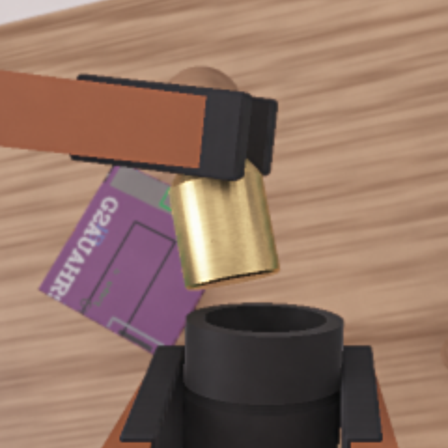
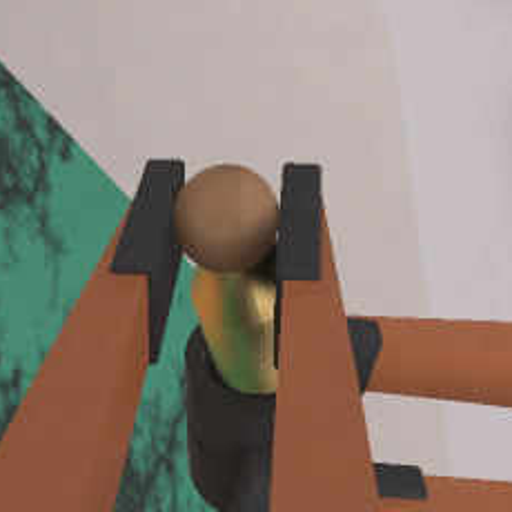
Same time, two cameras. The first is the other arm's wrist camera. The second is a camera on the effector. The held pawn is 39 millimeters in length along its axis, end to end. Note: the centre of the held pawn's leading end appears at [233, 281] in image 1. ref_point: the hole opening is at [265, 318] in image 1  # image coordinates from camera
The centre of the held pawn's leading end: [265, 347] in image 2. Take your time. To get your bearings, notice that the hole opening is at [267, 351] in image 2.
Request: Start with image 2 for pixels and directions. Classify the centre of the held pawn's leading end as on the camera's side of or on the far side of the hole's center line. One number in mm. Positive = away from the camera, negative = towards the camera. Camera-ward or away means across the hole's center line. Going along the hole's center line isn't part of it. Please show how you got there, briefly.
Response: Image 2: leading end at [265, 347], hole at [267, 351]
Image 1: leading end at [233, 281], hole at [265, 318]
Let g be the gap along the axis, d the offset away from image 2's camera, and s the offset to the right in image 2
s ≈ -0.3 mm
In image 2 it looks 0.6 mm out along the axis: 0.75 g + 0.67 d = 0.6
In image 1 it looks -5.6 mm across the axis (right is positive): 0.98 d - 0.18 s = -5.6
Solving: g = 6.0 mm, d = -5.8 mm
So: -5.8
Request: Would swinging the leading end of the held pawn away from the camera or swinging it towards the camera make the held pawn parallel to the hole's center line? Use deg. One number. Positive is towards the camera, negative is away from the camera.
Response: 15
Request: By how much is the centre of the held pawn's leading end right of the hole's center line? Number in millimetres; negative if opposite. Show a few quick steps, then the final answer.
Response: Leading end at [265, 347], hole at [267, 351]
Gap along the axis ≈ 6.0 mm
Pushed straight in, it lands at [265, 376]
Its miss has a component of 1.9 px left
Scale that way ≈ 6.15 px/mm
Offset = 1.9 / 6.15 = 0.3 mm
So: -0.3
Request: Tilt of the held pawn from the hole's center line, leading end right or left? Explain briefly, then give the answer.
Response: Leading end at [265, 347]
30 mm back along its center line: [228, 223]
If it were straight, that would be at [266, 184]
The difference has a component of 37.2 px left
At about 6.96 px/mm, that's 37.2 / 6.96 = 5.3 mm
Its tail end leans asin(5.3 / 30) = 10° that way, so its leading end points right
So: right
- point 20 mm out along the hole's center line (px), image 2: [268, 250]
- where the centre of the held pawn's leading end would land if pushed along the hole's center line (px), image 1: [232, 315]
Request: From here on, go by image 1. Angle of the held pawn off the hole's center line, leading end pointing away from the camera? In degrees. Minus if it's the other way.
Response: -13
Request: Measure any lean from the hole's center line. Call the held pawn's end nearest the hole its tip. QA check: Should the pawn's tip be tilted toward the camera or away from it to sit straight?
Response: The tip should be tilted 13° away from the camera.
